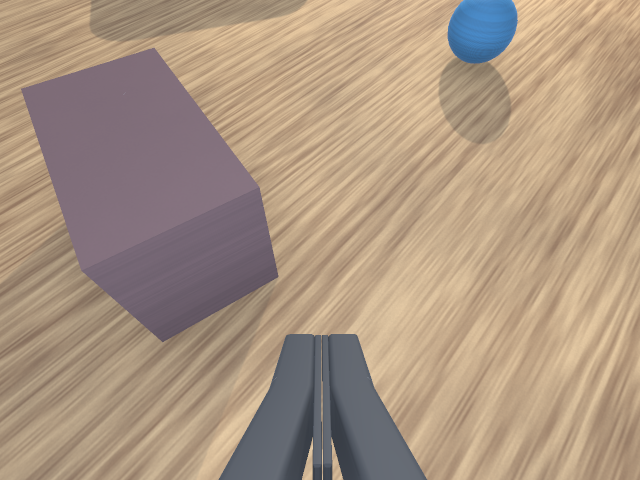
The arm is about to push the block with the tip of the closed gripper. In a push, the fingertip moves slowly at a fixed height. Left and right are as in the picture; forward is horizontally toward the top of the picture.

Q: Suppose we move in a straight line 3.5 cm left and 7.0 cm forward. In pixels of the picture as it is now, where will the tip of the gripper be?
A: (231, 175)

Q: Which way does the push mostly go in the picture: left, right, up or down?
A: up

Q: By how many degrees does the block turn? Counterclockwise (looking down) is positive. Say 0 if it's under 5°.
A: 17

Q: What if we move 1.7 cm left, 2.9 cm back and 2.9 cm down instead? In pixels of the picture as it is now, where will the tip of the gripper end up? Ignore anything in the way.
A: (265, 478)

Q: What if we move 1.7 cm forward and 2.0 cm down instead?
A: (321, 324)
